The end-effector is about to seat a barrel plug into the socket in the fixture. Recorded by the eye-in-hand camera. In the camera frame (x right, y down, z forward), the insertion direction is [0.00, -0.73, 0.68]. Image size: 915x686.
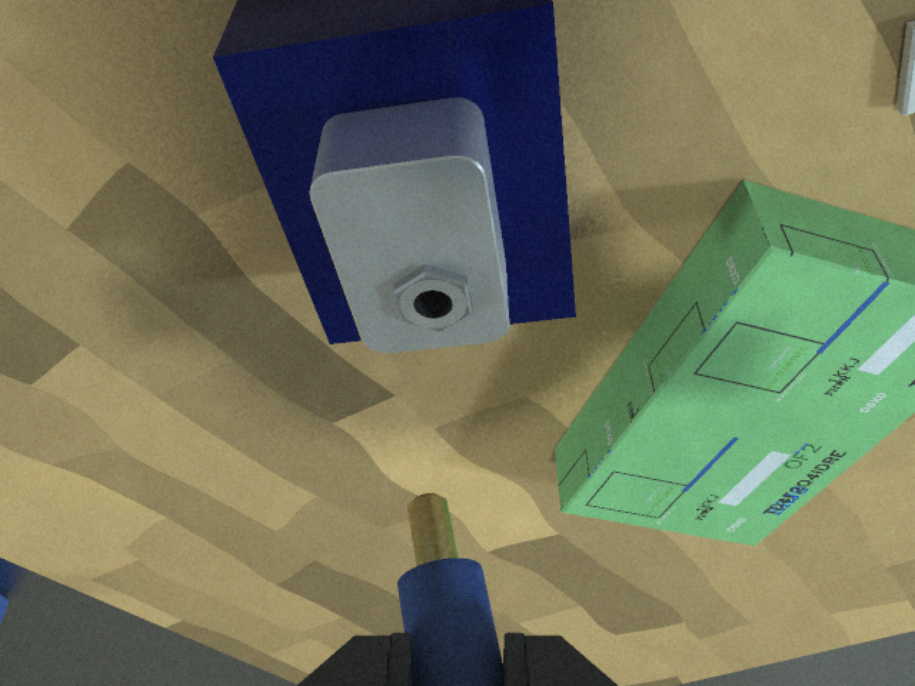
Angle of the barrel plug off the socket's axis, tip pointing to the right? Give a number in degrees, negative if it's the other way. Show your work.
Tip at (426, 500)
20 mm back along its center line: (452, 647)
If it were straight, that would be at (421, 645)
The difference has a component of 31.4 px to the right
At about 8.36 px/mm, that's 31.4 / 8.36 = 3.8 mm
Its back end leans asin(3.8 / 20) = 11° that way, so its tip points to the left
So: -11
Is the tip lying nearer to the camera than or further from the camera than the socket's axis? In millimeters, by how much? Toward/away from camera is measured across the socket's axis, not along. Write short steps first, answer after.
Tip at (426, 500), socket at (433, 304)
Gap along the axis ≈ 29.7 mm
Pushed straight in, it lands at (431, 340)
Its miss has a component of 36.0 px further from the camera
Scale that way ≈ 4.44 px/mm
Offset = 36.0 / 4.44 = 8.1 mm
So: 8.1 mm further
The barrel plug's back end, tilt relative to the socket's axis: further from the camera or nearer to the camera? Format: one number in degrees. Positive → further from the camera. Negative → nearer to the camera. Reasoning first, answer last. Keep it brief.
If it were straight, the barrel plug would be seen about 58° from end-on
It's seen about 63° from end-on
Its back end leans 63 - 58 = 5° further from the camera, so its tip points nearer to the camera
So: 5
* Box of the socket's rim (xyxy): [413, 290, 452, 318]
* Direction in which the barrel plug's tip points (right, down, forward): [-0.18, -0.77, 0.61]
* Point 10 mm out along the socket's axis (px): (431, 352)
